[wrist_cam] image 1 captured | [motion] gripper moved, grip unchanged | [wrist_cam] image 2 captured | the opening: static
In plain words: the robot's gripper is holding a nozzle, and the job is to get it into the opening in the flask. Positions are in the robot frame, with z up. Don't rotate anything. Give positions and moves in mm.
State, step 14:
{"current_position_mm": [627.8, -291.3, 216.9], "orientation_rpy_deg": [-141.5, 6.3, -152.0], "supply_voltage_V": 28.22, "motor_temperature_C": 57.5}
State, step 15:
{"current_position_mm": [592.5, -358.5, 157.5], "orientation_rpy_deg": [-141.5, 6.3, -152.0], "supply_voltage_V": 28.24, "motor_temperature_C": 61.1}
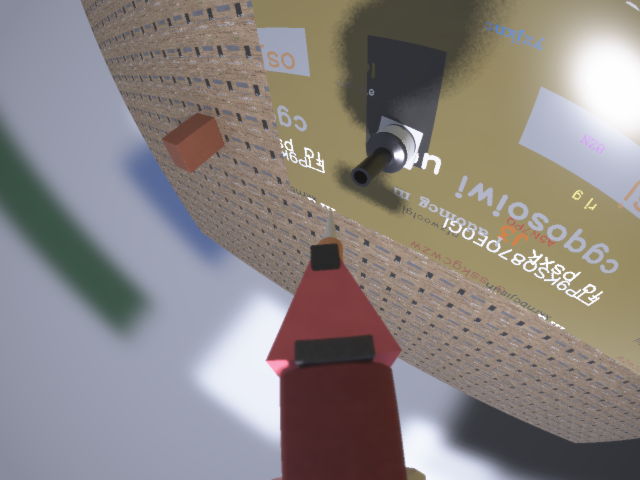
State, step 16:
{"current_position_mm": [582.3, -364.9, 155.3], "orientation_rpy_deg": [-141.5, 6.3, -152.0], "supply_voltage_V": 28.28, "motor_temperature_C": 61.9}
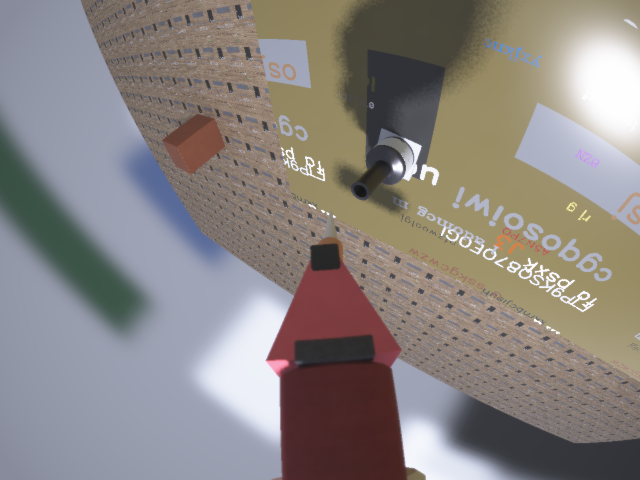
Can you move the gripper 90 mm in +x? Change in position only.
[90.0, 0.0, 0.0]
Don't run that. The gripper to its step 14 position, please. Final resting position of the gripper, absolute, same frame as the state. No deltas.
[627.8, -291.3, 216.9]
